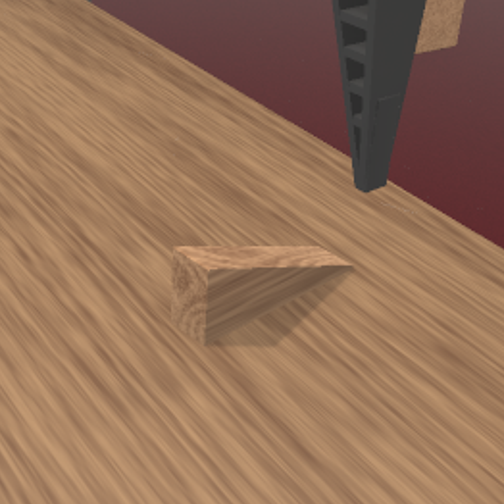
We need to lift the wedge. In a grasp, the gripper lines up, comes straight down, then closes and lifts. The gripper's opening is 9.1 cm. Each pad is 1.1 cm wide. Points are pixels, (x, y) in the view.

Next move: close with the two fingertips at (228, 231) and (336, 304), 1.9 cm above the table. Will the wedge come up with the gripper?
Yes
